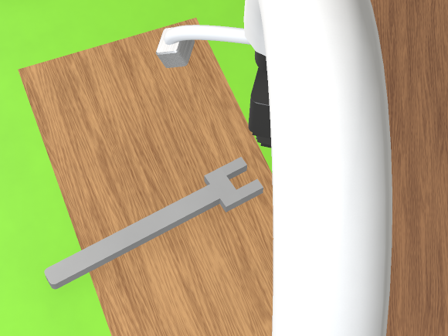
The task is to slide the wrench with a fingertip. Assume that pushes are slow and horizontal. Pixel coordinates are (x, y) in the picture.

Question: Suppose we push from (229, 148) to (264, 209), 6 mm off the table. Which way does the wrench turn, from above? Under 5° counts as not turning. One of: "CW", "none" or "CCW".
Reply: CW
